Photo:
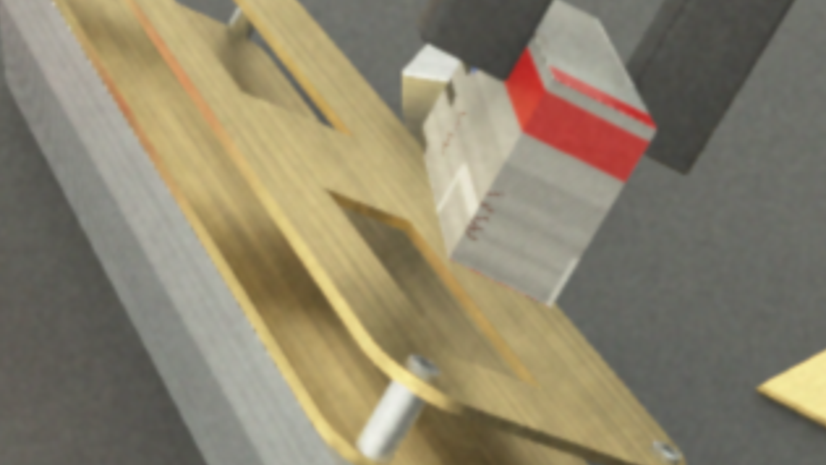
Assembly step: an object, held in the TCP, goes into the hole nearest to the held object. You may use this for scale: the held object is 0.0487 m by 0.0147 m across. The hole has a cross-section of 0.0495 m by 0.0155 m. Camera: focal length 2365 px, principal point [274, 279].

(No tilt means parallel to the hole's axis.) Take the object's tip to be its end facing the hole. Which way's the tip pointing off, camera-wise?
Away from the camera.
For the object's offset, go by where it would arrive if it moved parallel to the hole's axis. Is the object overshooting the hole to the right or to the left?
right
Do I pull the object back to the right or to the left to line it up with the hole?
left
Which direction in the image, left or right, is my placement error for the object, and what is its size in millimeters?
Right, 1.5 mm
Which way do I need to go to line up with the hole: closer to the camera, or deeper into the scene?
Deeper into the scene.
